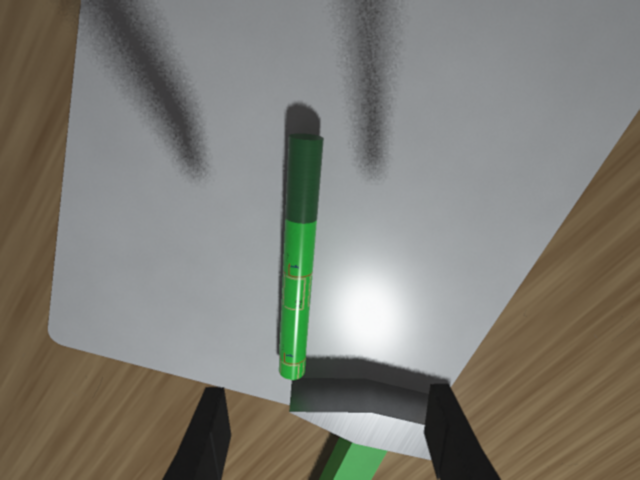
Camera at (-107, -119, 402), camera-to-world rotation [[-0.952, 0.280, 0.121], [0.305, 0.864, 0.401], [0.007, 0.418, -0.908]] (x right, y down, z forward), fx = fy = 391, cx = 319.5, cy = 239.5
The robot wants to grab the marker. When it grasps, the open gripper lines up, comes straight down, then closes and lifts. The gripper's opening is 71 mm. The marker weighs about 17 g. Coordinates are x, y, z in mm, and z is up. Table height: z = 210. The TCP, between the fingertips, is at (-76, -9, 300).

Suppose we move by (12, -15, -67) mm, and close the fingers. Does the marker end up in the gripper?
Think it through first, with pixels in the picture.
Open fingertips: (221, 287) and (363, 285)
Their height above the table: 23 mm
Way in: clear.
Between the pads: nothing. They close 7 mm short of it.
Answer: No

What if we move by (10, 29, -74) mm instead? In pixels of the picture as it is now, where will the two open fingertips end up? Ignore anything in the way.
(259, 343) and (385, 341)

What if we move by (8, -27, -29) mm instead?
(198, 311) and (376, 308)

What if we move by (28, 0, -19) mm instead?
(173, 390) and (347, 387)

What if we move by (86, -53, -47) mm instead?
(22, 285) and (184, 283)

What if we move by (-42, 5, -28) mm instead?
(341, 341) and (512, 339)

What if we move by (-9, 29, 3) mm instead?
(279, 467) and (467, 464)

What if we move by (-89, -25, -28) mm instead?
(438, 248) and (630, 246)
